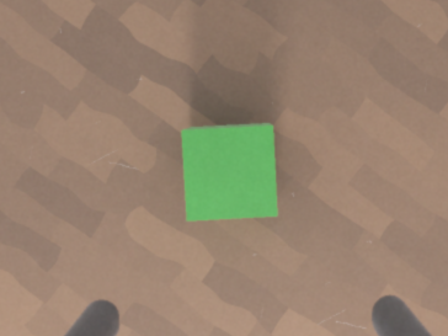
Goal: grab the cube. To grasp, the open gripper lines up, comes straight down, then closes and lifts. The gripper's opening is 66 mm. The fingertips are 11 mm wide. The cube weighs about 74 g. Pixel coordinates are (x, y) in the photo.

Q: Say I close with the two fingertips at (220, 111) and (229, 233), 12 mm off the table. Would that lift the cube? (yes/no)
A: yes
